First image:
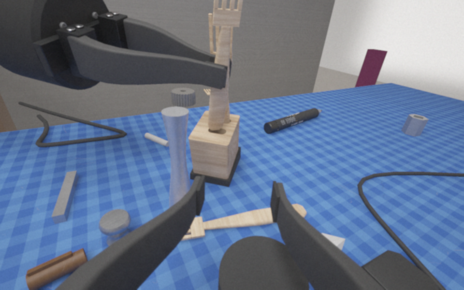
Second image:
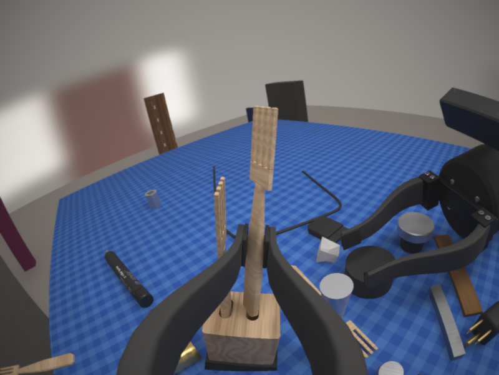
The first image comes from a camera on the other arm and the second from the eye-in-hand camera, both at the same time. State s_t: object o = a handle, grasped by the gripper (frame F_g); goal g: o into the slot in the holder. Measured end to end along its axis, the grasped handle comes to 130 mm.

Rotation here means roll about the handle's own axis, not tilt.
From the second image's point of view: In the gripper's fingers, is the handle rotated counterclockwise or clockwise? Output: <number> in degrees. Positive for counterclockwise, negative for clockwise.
32

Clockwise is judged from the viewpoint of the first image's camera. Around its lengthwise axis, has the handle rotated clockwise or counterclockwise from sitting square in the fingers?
Counterclockwise

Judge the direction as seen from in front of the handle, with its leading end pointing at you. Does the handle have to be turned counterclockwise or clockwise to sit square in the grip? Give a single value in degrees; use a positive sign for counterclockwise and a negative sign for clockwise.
32

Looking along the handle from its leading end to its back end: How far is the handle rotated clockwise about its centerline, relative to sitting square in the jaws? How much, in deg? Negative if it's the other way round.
32
